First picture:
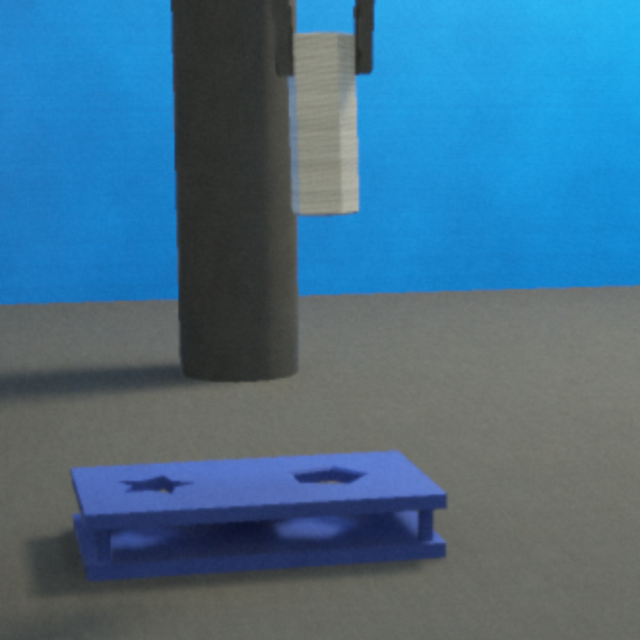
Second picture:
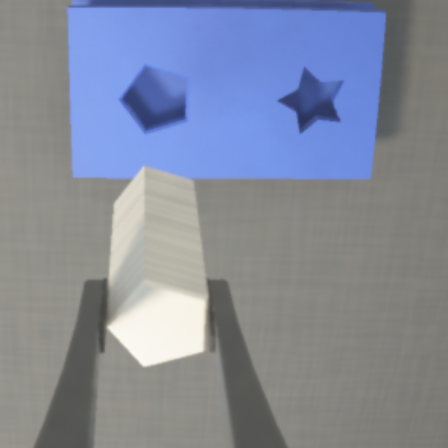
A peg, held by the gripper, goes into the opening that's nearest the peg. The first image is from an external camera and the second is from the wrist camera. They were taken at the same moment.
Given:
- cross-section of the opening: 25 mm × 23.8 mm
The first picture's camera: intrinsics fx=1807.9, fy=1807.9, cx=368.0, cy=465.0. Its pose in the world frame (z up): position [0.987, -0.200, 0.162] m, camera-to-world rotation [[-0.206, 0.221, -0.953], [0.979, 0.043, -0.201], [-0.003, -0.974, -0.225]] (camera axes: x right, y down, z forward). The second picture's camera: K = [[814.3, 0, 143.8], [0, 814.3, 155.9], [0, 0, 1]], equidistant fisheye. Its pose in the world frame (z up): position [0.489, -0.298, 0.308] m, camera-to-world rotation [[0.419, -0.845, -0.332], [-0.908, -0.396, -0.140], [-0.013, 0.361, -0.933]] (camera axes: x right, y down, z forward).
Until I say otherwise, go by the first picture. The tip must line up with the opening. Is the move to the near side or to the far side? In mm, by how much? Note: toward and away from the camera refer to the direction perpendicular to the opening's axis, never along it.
Near side, 1.7 mm

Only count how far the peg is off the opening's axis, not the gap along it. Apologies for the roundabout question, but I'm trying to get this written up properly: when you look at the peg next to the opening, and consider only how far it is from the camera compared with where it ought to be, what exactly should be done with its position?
Move it closer to the camera

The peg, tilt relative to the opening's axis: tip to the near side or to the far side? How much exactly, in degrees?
Near side, 2 degrees

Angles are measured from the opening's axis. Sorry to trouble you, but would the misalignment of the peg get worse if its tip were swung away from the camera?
No

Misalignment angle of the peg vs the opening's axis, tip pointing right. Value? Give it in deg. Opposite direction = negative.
+1
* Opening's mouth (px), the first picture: [327, 475]
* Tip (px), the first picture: [324, 214]
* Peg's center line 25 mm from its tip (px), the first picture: [322, 136]
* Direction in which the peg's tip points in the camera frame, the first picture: [0.02, 0.98, 0.19]
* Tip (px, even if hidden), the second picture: [157, 202]
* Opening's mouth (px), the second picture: [157, 99]
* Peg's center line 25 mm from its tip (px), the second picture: [159, 248]
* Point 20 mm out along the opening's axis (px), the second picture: [157, 116]
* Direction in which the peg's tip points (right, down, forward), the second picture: [0.00, -0.40, 0.92]
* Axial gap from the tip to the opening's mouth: 87.5 mm
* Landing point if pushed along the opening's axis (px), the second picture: [157, 104]
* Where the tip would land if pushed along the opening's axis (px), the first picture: [326, 474]

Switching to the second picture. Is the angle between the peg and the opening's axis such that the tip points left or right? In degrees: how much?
Left, 1 degree

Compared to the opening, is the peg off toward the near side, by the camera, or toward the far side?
Toward the far side, 1.7 mm.

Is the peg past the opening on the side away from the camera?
Yes
